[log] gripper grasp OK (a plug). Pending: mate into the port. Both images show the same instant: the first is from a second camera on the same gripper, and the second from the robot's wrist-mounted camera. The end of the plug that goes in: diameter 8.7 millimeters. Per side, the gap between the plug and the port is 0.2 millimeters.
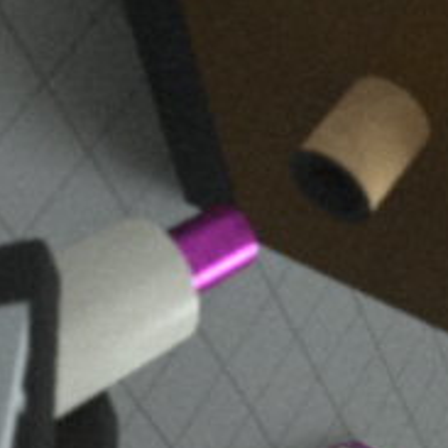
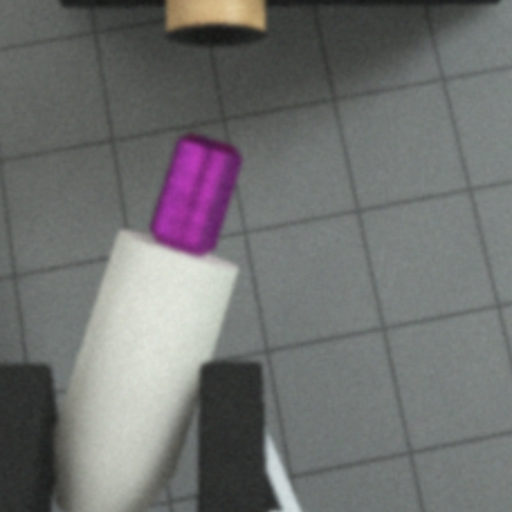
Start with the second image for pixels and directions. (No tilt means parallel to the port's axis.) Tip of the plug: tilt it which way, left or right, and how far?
18° to the left
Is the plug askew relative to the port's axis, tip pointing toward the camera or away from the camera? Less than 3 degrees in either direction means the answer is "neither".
toward
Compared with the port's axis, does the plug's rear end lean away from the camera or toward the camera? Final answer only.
away
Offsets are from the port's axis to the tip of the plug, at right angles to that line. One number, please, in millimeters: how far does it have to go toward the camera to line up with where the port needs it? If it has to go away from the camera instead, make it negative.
+5.9 mm
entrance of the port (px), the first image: [329, 186]
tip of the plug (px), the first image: [238, 231]
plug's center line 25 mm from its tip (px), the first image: [82, 318]
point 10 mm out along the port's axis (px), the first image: [285, 241]
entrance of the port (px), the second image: [216, 35]
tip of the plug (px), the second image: [213, 139]
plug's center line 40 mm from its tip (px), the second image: [111, 462]
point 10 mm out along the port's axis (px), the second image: [216, 116]
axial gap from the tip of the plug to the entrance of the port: 11.9 mm
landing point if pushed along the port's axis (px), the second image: [212, 46]
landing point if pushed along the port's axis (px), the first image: [290, 168]
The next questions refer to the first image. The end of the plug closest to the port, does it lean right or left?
It leans right.
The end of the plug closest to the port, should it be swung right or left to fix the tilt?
It should be swung left.
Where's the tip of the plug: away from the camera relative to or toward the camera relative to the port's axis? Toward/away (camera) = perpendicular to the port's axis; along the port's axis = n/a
away
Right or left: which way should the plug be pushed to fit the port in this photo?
It should be pushed to the right.
